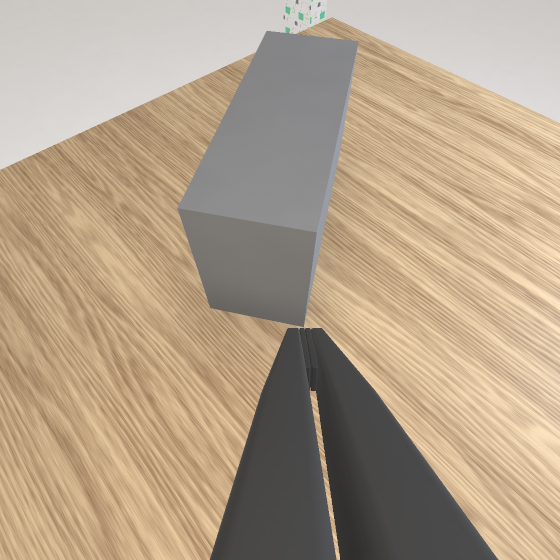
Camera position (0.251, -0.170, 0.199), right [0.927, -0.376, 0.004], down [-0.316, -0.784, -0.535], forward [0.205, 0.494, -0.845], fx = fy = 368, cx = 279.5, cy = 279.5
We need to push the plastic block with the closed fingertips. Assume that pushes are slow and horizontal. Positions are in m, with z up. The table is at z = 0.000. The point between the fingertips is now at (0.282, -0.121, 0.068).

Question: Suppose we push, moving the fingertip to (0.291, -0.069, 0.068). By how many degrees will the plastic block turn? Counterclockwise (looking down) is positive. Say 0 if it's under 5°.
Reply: 0

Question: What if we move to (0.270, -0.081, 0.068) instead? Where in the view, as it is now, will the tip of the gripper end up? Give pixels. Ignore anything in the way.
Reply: (241, 267)

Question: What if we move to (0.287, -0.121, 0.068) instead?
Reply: (316, 333)
